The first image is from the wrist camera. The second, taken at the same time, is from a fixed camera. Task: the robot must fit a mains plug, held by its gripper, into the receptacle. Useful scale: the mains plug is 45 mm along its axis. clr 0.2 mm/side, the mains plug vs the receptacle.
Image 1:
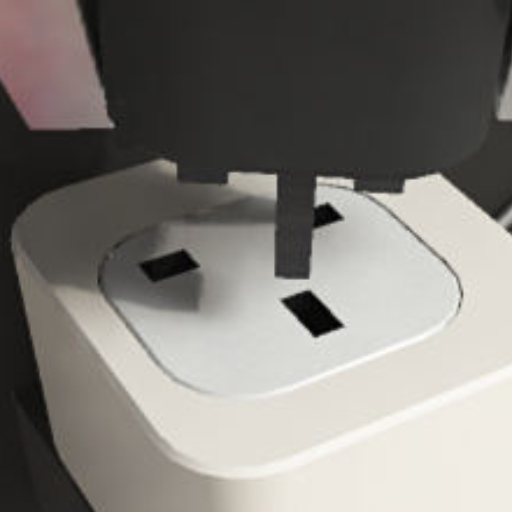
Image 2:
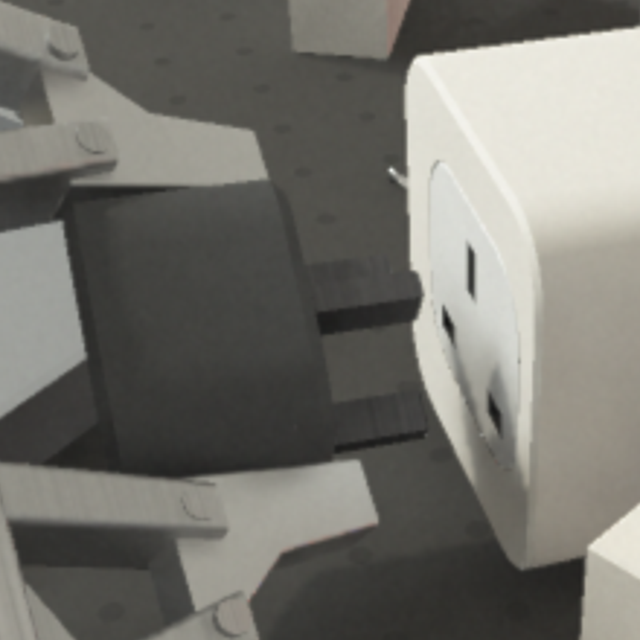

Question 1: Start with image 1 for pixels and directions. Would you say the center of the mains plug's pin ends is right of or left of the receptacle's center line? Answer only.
right
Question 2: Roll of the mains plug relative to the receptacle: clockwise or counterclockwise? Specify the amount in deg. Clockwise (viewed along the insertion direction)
31° clockwise
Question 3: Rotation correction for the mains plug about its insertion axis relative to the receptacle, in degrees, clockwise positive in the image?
-31
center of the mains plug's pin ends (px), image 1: (291, 224)
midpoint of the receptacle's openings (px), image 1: (281, 280)
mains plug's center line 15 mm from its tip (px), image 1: (297, 106)
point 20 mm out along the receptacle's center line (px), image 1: (281, 134)
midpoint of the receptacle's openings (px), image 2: (471, 316)
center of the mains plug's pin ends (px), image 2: (413, 318)
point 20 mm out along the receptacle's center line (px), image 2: (334, 340)
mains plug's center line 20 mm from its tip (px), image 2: (273, 339)
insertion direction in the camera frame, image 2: [0.94, -0.21, 0.27]
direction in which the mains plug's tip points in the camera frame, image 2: [0.95, -0.18, 0.24]
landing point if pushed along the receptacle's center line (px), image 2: (469, 308)
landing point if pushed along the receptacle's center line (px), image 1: (290, 280)
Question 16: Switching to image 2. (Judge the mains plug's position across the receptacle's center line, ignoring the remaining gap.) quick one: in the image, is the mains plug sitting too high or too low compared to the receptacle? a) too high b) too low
a
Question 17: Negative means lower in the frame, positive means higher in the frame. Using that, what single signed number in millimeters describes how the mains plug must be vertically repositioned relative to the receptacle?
-1 mm
